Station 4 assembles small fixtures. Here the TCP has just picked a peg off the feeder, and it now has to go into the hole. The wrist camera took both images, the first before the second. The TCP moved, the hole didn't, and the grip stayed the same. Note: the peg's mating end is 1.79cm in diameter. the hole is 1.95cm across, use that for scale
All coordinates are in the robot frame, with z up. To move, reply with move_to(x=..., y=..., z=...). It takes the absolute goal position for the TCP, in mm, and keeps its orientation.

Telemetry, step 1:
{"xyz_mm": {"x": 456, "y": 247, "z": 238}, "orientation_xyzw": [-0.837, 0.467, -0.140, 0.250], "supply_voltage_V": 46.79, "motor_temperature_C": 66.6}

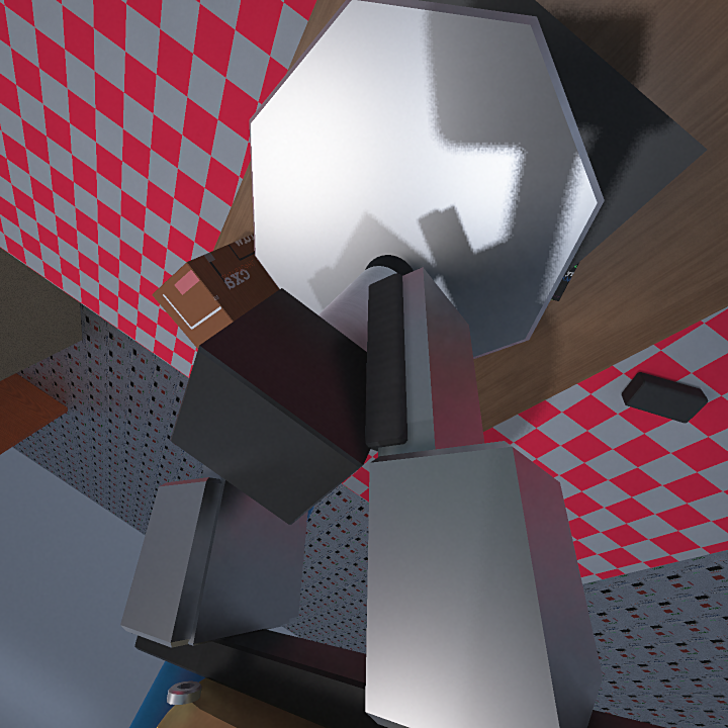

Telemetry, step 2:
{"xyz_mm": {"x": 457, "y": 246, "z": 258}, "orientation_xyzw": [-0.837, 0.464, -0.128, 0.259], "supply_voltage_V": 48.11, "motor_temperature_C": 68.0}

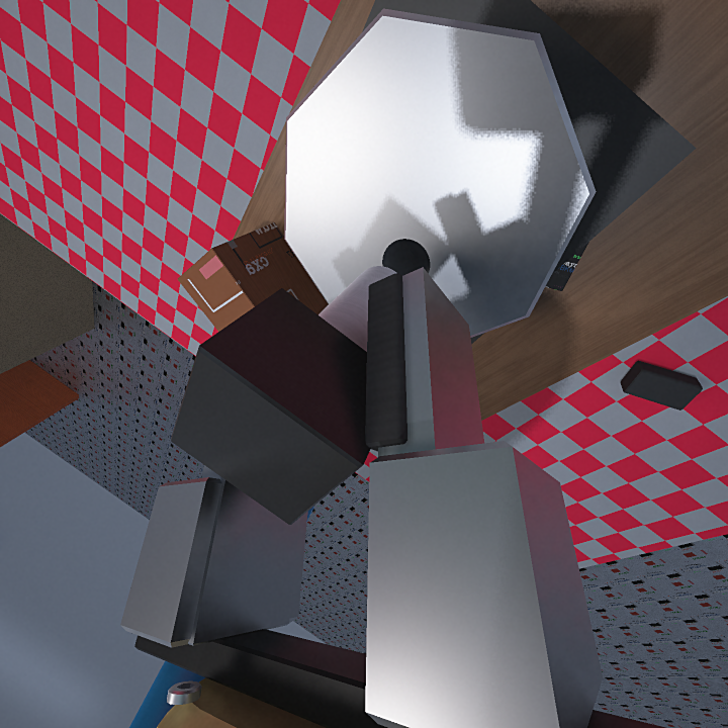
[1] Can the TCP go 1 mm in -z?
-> move_to(x=457, y=246, z=257)
